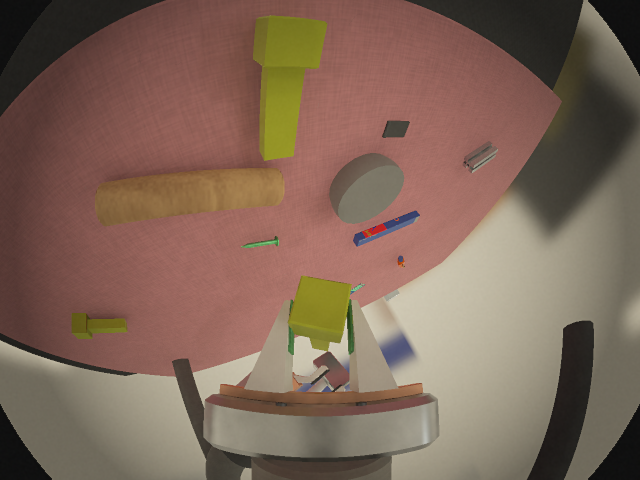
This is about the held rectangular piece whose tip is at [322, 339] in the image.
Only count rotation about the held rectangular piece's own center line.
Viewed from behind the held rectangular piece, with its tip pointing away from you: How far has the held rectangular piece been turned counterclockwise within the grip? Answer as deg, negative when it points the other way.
-12

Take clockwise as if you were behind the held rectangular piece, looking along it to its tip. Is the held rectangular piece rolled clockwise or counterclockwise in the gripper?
Clockwise
